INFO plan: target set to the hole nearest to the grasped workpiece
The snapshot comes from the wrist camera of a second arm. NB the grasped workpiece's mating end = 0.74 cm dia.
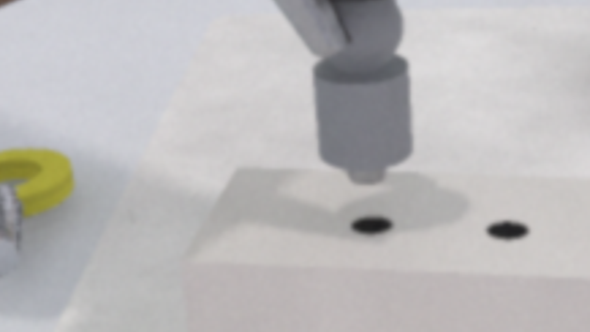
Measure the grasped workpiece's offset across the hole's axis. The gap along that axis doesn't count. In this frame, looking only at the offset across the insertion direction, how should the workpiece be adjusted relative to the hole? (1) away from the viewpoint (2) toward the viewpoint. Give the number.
2
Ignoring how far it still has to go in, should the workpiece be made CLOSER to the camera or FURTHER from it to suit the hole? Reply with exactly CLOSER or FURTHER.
CLOSER
